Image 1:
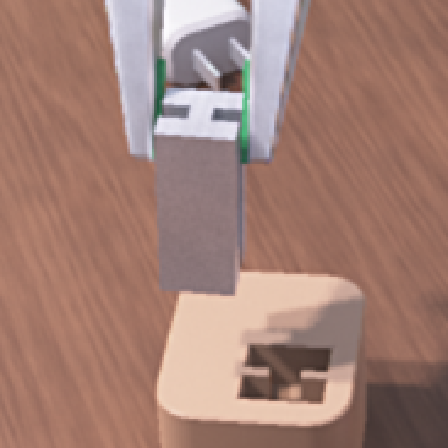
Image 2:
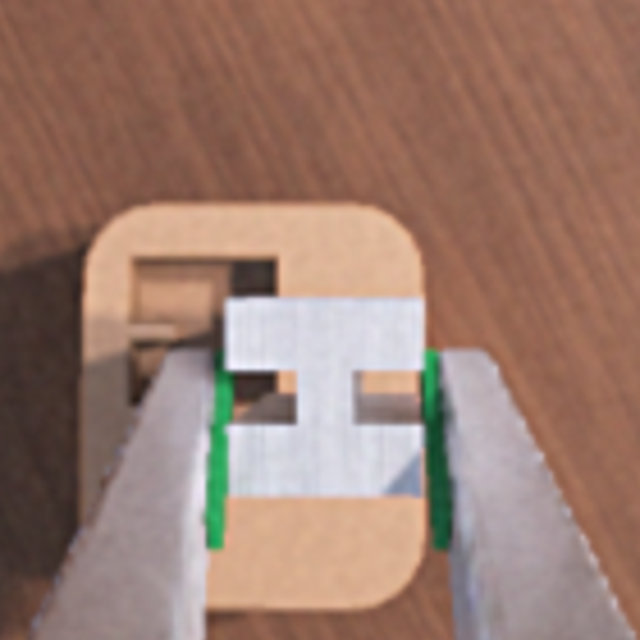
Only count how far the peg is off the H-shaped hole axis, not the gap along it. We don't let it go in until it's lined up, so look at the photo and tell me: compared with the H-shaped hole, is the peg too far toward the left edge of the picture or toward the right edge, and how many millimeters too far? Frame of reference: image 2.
Toward the right edge, 18.8 mm

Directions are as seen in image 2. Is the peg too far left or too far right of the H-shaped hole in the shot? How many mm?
Right, 18.8 mm

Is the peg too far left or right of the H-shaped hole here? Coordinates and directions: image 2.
right

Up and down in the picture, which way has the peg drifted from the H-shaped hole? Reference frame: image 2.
Down

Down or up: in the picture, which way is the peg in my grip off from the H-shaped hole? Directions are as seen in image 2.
down

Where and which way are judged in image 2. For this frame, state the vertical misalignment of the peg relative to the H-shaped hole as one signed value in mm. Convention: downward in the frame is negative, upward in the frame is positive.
-4.2 mm

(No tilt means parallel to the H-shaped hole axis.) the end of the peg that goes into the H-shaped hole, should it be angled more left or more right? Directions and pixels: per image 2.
left

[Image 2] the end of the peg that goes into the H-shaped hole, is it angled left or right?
right
